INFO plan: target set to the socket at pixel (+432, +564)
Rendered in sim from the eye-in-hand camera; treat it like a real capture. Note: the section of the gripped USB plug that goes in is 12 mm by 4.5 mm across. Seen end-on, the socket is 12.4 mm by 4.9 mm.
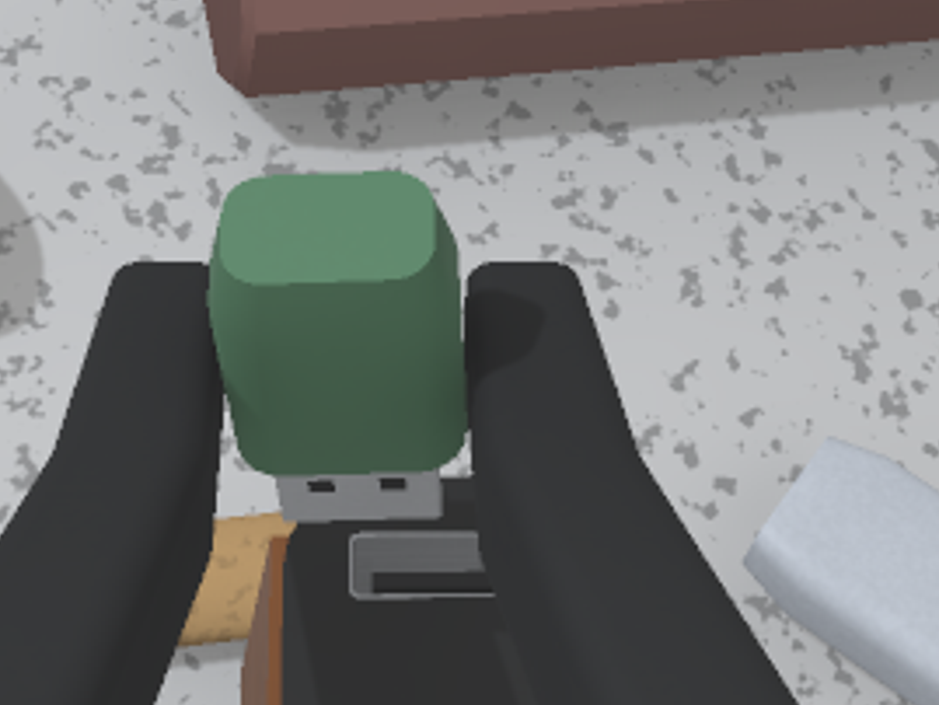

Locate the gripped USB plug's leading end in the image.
[361, 494]

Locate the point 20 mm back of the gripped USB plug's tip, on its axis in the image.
[344, 358]

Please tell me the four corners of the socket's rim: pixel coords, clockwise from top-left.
[352, 537], [510, 534], [513, 592], [352, 594]

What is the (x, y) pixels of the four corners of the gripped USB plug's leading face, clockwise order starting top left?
[283, 470], [440, 465], [441, 518], [282, 523]

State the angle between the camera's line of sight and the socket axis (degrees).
26.0

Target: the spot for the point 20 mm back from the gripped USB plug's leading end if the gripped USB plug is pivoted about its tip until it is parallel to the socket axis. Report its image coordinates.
[354, 358]

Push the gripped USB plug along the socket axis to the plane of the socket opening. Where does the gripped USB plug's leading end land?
[364, 541]

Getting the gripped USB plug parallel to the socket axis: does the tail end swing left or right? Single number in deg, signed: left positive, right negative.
-2.0

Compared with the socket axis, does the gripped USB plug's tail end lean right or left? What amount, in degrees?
2.0 degrees left

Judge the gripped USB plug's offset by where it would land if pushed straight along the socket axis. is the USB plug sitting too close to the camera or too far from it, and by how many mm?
too far from the camera, 2.1 mm

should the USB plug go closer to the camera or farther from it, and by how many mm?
closer to the camera, 2.1 mm
